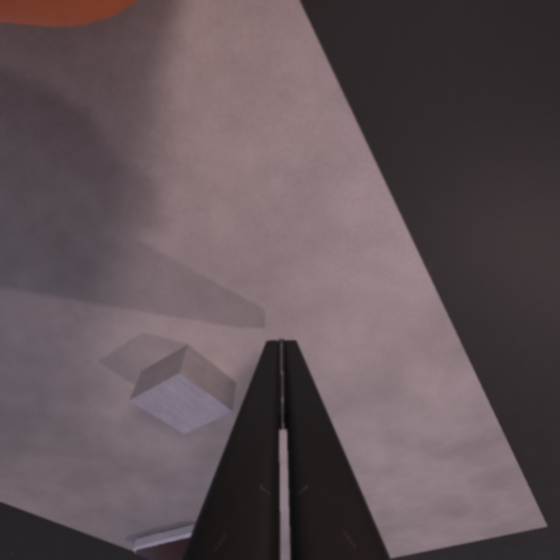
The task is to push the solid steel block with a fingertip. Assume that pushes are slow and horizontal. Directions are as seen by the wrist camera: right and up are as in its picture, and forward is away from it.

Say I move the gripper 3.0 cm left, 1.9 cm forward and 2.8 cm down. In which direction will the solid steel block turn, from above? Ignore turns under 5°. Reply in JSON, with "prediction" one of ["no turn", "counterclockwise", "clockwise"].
{"prediction": "clockwise"}

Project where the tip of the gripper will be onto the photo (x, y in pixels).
[211, 403]
